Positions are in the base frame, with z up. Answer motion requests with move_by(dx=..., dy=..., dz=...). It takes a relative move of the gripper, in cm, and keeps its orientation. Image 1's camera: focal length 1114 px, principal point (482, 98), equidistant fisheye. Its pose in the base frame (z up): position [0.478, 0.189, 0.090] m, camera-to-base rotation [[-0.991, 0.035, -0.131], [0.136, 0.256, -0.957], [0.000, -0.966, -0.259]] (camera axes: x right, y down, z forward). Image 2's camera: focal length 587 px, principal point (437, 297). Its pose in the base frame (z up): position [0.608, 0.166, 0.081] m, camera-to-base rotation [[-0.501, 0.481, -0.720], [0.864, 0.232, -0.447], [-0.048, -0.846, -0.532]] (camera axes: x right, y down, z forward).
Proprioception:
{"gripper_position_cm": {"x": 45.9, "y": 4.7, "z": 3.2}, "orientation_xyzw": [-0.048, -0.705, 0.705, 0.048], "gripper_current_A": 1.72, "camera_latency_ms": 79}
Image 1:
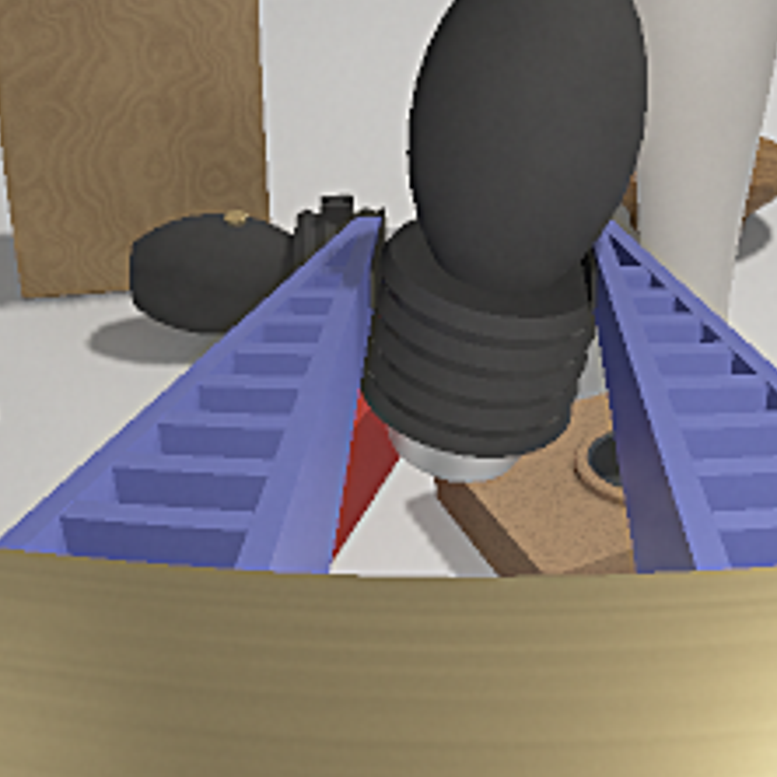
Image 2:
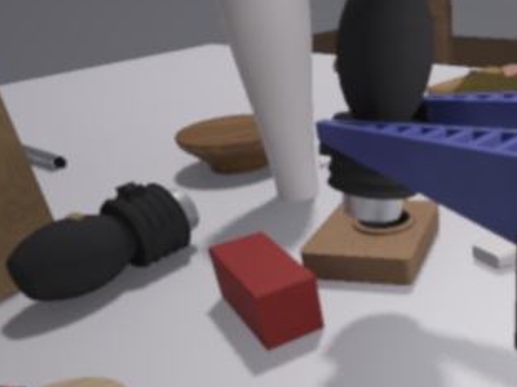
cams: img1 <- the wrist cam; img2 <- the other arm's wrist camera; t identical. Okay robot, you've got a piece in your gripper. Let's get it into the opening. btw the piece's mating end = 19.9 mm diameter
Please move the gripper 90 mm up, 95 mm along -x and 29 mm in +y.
move_by(dx=-9.5, dy=2.9, dz=9.0)
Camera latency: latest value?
79 ms
